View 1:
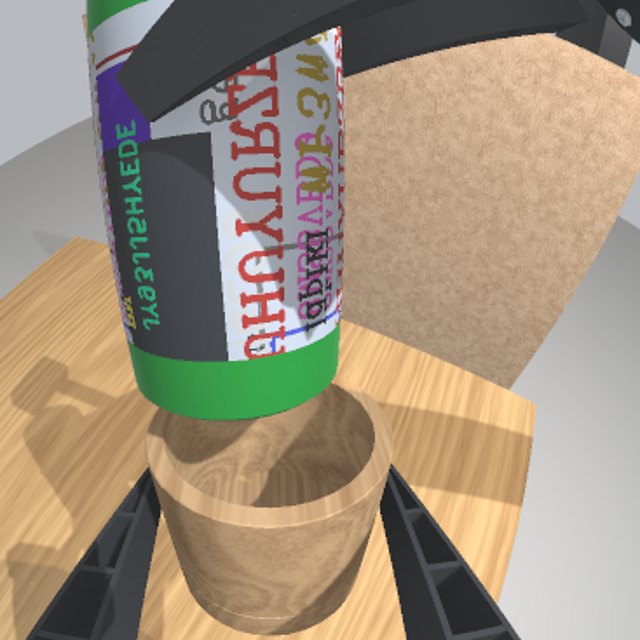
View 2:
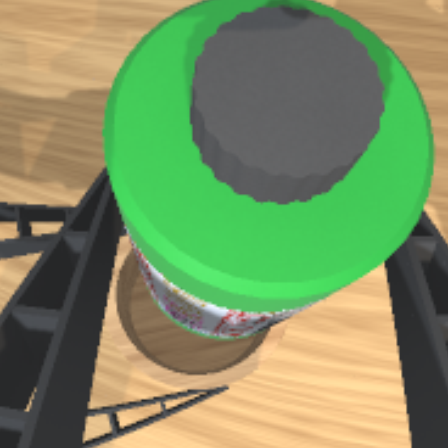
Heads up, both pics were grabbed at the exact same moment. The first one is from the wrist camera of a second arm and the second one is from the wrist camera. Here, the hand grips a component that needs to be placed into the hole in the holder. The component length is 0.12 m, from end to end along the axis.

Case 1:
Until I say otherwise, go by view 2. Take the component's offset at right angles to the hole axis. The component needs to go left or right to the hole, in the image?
Left
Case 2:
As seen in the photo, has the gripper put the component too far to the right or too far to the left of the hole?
It has put it too far to the right.
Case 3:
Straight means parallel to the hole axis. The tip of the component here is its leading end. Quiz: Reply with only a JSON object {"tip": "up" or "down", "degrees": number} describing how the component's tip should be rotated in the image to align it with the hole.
{"tip": "up", "degrees": 2}
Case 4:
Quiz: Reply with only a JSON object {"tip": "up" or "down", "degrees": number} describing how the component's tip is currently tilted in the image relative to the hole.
{"tip": "down", "degrees": 2}
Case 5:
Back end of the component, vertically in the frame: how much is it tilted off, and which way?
2°, up
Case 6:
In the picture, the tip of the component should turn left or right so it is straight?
right
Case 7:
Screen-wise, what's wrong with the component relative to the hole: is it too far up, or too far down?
It's too far up on the screen.
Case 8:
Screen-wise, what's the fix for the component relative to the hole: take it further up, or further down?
Take it further down on the screen.
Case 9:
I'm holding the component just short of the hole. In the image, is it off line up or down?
up
